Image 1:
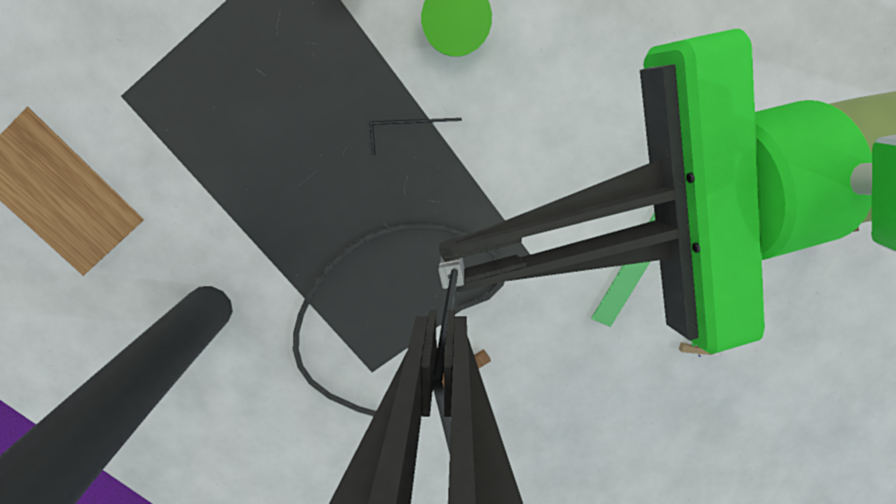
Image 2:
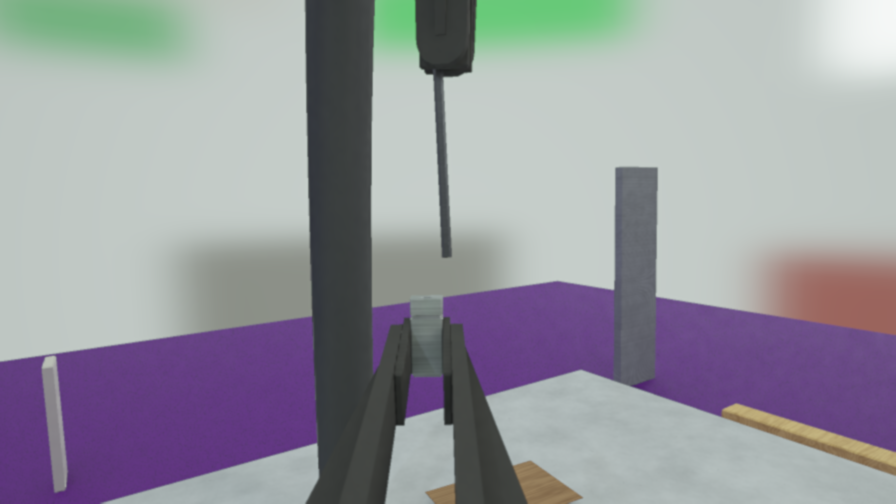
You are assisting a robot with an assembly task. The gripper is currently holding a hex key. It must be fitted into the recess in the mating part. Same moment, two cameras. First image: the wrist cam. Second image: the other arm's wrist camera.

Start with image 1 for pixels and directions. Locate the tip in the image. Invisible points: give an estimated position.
(454, 271)
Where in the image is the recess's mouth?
(451, 276)
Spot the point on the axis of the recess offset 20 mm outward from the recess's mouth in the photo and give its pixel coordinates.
(449, 293)
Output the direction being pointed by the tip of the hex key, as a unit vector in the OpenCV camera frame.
[0.07, -0.34, 0.94]
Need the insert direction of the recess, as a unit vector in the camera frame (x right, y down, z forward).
[0.05, -0.30, 0.95]
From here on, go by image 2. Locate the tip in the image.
(446, 257)
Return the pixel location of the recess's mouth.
(426, 297)
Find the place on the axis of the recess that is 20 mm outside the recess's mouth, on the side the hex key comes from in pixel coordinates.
(425, 232)
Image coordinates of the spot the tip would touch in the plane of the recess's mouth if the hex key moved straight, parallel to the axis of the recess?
(447, 298)
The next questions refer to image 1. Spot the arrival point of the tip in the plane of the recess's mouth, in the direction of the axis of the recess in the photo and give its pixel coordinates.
(455, 261)
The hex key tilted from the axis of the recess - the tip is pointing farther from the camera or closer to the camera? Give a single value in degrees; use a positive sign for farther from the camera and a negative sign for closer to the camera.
-2
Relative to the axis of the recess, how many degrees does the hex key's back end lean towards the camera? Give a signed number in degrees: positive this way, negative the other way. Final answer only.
-2
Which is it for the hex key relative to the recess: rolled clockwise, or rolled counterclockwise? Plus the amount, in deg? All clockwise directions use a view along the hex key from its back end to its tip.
Can't tell exactly from this view: probably between 17 degrees clockwise and 16 degrees counterclockwise. I'd look again from closer, or from another side.
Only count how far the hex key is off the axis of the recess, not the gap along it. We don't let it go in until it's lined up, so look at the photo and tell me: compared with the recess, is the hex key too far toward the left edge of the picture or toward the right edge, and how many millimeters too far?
Toward the right edge, 1.3 mm
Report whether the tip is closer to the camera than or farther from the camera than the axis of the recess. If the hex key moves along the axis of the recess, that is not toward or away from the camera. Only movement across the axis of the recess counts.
Closer
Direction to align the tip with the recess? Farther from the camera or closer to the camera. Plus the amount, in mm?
Farther, 7.2 mm
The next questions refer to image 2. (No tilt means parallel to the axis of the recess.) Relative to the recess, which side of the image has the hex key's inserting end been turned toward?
Right
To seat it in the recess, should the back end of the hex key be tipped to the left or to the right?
right
